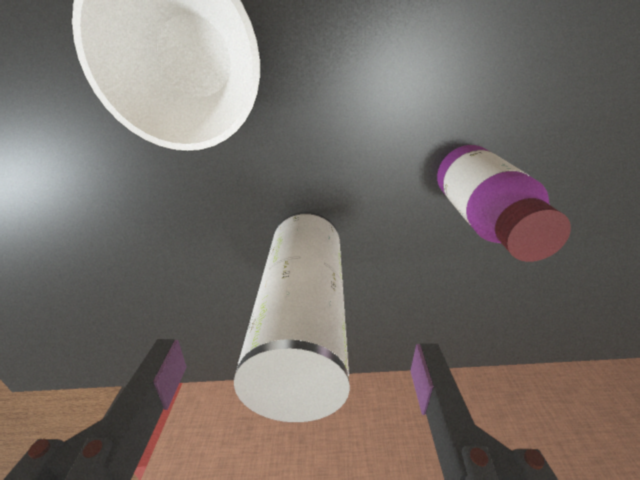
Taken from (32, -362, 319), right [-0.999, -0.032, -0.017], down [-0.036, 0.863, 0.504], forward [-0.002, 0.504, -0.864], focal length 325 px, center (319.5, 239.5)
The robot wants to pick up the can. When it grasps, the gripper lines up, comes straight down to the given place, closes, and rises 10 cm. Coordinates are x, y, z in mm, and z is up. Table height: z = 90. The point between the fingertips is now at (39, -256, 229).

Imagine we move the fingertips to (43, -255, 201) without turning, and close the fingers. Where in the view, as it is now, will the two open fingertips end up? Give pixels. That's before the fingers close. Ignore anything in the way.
(196, 307) and (390, 310)

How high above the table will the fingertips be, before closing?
111 mm

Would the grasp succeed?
No.

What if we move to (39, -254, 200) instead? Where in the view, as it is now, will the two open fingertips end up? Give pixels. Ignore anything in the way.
(206, 308) and (398, 311)

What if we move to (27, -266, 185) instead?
(236, 271) and (420, 273)

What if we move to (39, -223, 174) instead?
(227, 318) and (382, 320)

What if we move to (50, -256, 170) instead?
(203, 268) and (369, 270)

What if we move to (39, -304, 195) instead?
(193, 209) and (414, 212)

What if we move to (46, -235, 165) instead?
(216, 291) and (370, 293)

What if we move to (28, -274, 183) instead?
(233, 254) and (421, 257)

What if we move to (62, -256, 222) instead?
(135, 338) and (355, 342)
